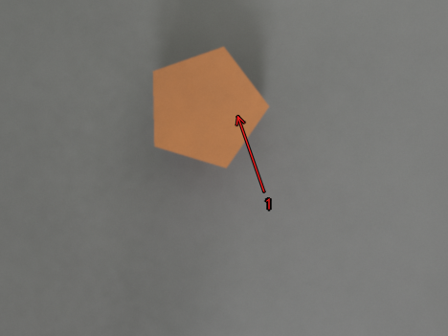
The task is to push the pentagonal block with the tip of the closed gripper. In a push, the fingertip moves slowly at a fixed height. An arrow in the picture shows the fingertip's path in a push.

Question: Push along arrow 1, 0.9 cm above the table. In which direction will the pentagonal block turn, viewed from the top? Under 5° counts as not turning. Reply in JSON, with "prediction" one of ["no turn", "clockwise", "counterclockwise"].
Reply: {"prediction": "counterclockwise"}

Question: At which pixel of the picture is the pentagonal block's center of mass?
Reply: (205, 107)

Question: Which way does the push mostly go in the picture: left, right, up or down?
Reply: up
